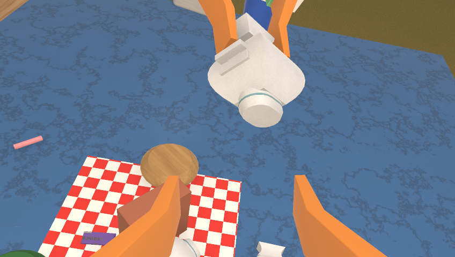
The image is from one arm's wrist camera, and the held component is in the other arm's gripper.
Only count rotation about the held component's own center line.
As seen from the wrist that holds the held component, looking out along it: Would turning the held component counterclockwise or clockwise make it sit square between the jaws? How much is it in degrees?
23.0° clockwise

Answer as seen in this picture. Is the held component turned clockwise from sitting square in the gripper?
Yes

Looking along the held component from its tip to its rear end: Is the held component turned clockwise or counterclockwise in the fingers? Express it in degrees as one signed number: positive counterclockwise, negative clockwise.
-23.0

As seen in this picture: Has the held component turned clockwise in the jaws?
Yes
